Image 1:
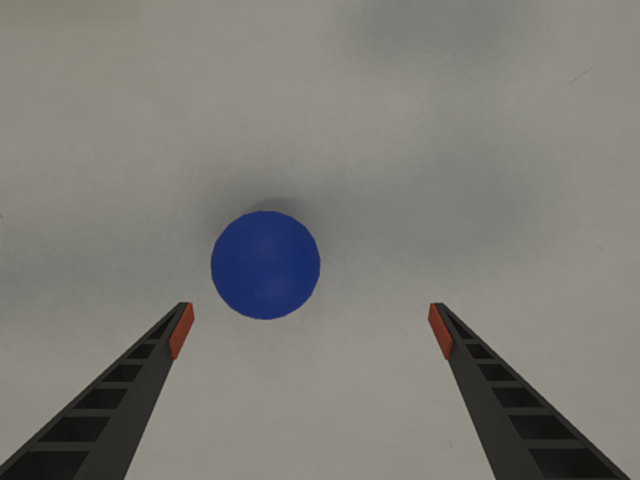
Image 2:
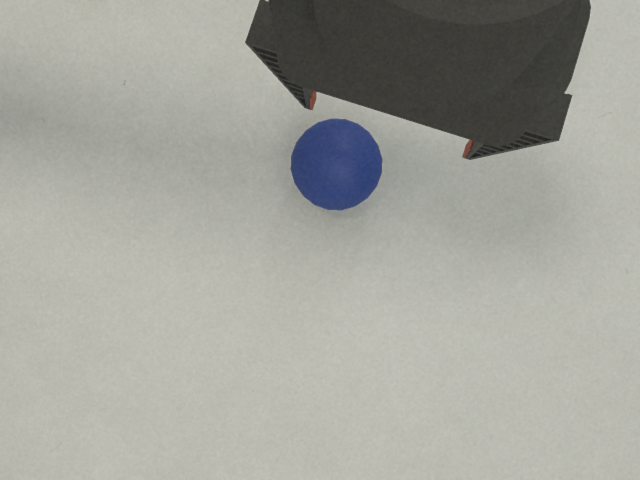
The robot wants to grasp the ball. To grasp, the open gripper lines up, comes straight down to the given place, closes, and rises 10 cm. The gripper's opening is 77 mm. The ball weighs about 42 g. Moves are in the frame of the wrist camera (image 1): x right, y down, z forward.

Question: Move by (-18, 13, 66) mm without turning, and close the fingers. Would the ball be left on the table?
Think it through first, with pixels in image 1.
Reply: Open fingertips: (200, 313) and (355, 313)
Their height above the table: 28 mm
Way in: clear.
The fingers overlap it by 9 mm from their tips.
They only catch its edge, so the first finger pushes it aside.
Answer: Yes

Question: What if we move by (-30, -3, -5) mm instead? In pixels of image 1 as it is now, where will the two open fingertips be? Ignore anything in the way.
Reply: (92, 305) and (338, 305)

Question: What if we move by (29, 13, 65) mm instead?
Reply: (296, 313) and (451, 314)

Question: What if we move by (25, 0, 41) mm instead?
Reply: (282, 293) and (460, 293)

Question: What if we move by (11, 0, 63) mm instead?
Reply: (258, 287) and (416, 287)
